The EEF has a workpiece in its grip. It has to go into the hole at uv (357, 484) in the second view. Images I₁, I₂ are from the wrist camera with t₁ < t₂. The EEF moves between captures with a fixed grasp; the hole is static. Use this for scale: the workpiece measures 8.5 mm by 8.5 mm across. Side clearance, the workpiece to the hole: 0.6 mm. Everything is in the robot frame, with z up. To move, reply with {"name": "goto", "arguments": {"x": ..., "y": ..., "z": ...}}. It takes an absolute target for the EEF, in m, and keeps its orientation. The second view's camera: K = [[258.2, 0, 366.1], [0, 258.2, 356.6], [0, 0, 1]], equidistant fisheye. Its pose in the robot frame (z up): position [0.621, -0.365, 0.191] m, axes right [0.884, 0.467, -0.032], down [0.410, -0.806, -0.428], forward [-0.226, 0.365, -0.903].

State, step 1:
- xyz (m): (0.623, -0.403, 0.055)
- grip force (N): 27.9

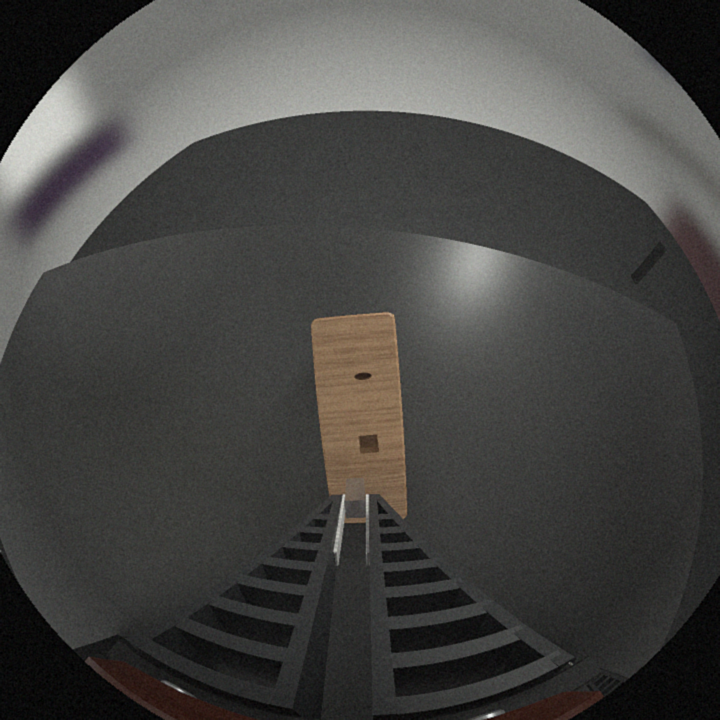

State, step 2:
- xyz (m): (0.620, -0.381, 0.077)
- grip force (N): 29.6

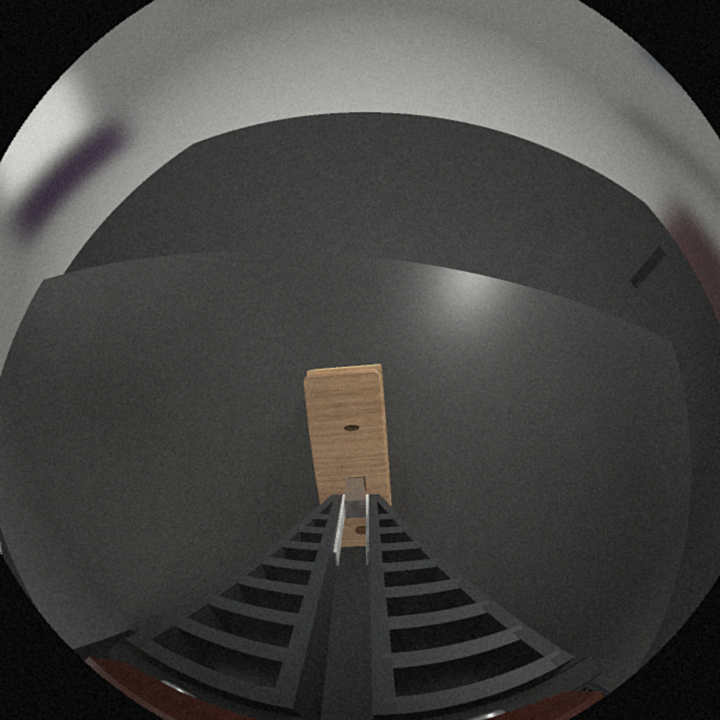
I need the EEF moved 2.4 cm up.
{"name": "goto", "arguments": {"x": 0.620, "y": -0.381, "z": 0.101}}
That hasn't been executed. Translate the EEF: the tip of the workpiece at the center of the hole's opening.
{"name": "goto", "arguments": {"x": 0.620, "y": -0.381, "z": 0.056}}
